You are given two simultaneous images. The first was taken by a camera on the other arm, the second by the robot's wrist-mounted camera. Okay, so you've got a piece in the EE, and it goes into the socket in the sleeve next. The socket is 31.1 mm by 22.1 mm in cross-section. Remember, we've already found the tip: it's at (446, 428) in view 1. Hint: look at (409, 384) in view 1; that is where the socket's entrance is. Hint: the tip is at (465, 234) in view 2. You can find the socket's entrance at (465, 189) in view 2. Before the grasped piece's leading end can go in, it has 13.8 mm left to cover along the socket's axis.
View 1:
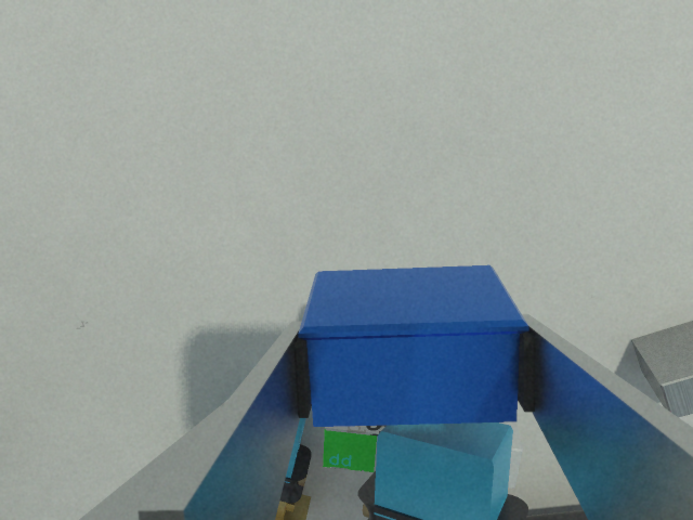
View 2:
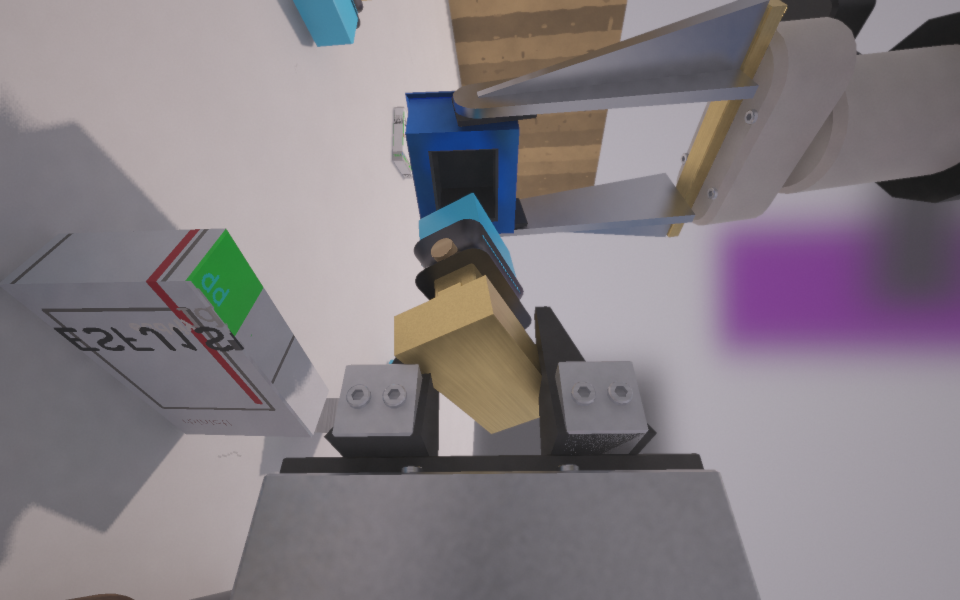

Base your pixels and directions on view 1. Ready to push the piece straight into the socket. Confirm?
Not yet. Tilt the piece's rear end 4° to the right and 6° away from the viewer, pivoting on its tip. Turn it 25° clockwise, as seen from its rear end. Shift the piece 9.5 mm to the left and 1.4 mm toward the viewer. Then slide it straight in.

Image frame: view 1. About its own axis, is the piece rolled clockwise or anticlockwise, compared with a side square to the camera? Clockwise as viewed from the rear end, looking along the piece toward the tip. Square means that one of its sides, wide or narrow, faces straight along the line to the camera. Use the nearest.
anticlockwise

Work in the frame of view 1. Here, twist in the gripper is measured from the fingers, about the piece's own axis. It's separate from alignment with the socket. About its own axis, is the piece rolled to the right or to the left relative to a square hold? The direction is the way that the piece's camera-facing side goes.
left
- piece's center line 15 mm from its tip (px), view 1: (443, 479)
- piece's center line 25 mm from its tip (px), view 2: (474, 282)
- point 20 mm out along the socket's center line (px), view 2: (466, 226)
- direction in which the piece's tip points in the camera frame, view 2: [-0.13, -0.73, 0.66]
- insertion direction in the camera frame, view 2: [-0.03, -0.79, 0.61]
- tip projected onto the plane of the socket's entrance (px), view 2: (465, 209)
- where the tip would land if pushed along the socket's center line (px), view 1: (446, 381)

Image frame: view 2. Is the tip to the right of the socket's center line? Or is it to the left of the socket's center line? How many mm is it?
0.3 mm left

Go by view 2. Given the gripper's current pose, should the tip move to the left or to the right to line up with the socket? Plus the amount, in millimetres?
0.3 mm right

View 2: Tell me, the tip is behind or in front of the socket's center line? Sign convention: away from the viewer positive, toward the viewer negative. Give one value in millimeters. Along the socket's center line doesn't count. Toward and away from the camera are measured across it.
9.6

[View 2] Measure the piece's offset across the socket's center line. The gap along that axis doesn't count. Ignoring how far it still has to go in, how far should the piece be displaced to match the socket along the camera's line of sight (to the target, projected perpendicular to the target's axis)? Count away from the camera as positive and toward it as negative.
-9.6 mm
